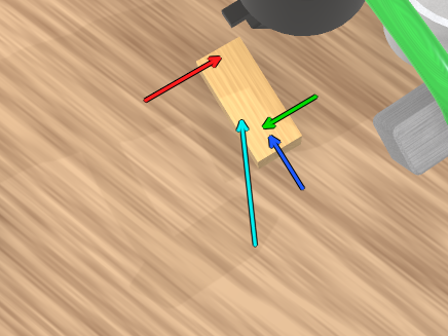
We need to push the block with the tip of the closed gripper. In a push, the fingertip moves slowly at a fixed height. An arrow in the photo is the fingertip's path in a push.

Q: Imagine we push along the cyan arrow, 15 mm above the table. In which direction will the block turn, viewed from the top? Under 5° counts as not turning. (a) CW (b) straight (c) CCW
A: c
